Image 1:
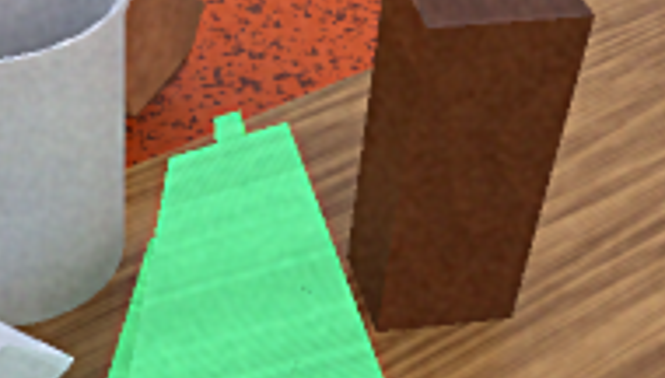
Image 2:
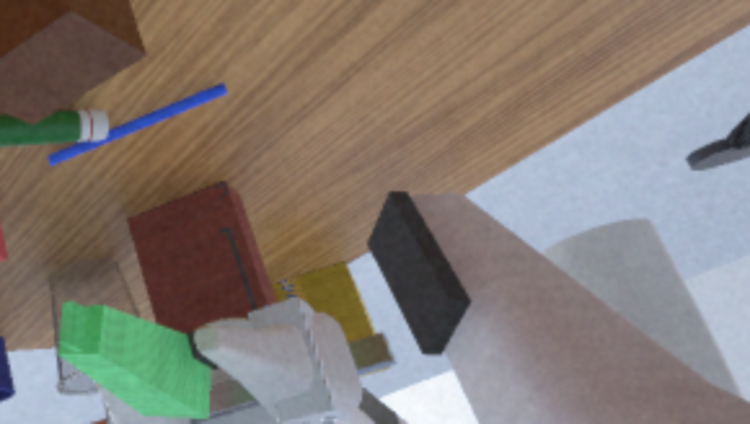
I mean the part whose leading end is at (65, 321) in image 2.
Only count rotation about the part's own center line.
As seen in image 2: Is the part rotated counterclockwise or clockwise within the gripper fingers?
Clockwise
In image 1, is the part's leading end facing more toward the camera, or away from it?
Away
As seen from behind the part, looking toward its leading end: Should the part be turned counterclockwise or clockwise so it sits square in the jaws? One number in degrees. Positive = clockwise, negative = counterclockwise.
+18
